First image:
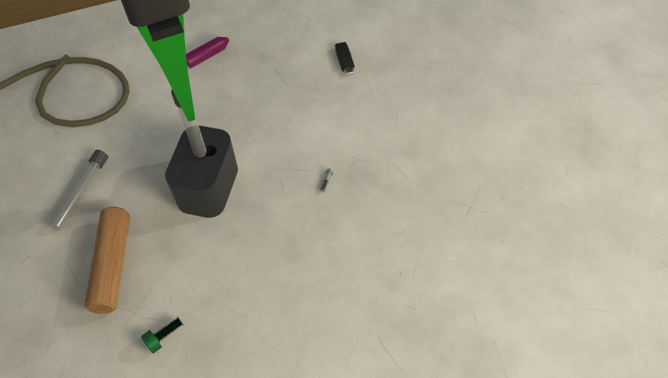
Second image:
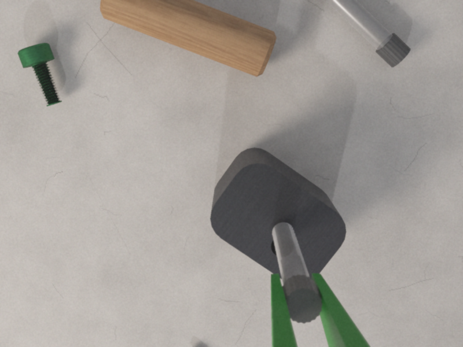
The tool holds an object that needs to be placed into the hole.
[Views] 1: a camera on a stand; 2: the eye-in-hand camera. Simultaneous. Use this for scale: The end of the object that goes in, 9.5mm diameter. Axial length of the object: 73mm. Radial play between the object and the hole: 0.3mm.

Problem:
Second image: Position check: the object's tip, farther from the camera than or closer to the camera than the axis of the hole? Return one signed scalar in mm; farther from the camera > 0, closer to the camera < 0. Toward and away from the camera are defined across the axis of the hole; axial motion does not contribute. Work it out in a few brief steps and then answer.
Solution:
The second image: tip at [282, 232], hole at [282, 246]
The first image: tip at [200, 152], hole at [209, 150]
Let g be the gap along the axis, d the offset away from the second image's camera, and s the offset to the right in the second image
s ≈ 1.8 mm
In the second image it looks -6.0 mm out along the axis: 0.35 g + 0.94 d - 0.01 s = -6.0
In the first image it looks 0.7 mm out along the axis: 0.59 g + 0.25 d + 0.77 s = 0.7
Solving: g = 1.8 mm, d = -7.0 mm
Answer: -7.0
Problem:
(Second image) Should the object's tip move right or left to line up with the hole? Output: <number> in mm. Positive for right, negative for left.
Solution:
-1.8
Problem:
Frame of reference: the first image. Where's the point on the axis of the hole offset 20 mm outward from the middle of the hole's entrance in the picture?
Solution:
[205, 135]
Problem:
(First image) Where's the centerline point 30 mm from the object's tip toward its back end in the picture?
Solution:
[192, 129]
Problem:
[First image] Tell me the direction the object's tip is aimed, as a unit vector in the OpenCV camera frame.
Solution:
[0.03, 0.52, 0.85]
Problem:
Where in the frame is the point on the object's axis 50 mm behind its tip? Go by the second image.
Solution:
[295, 276]
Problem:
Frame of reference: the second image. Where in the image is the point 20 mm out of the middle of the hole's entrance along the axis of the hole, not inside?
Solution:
[286, 263]
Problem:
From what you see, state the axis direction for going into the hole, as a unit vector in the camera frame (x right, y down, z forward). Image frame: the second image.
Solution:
[0.01, -0.21, 0.98]
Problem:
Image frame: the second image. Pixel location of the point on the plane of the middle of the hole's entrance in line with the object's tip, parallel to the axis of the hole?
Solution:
[282, 230]
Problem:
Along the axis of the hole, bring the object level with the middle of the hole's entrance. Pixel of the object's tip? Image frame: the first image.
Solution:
[200, 154]
